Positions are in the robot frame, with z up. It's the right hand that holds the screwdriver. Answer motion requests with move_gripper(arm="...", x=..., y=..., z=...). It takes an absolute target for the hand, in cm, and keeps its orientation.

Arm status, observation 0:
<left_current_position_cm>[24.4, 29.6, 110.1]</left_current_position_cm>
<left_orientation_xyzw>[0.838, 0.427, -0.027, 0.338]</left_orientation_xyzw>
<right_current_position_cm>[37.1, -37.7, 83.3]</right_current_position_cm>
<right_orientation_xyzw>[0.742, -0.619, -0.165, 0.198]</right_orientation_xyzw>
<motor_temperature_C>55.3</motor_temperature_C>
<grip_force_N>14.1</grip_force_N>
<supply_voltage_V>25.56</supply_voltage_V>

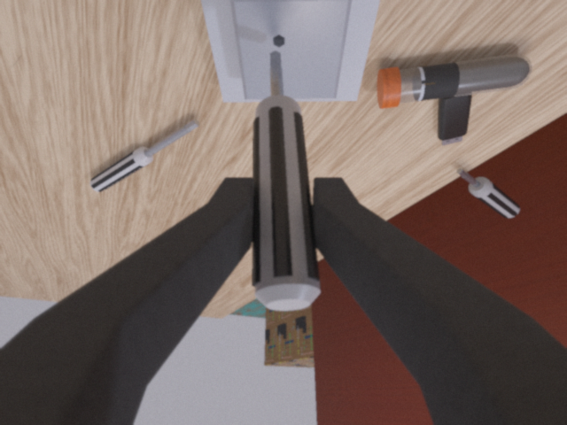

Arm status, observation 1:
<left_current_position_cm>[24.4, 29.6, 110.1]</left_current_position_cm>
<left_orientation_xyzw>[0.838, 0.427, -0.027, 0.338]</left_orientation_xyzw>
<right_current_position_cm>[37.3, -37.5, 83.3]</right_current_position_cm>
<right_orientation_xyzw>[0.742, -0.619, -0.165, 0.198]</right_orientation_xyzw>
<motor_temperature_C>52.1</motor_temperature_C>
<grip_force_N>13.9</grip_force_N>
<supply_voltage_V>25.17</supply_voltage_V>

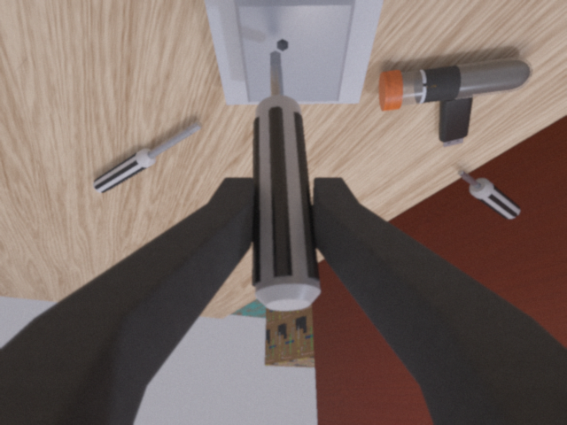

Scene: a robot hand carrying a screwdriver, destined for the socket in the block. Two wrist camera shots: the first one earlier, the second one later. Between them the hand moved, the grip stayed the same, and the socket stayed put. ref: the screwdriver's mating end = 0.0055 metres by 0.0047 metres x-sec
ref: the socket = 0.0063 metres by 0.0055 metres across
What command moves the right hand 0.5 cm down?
move_gripper(arm="right", x=37.3, y=-37.5, z=82.8)

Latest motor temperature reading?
52.1 C
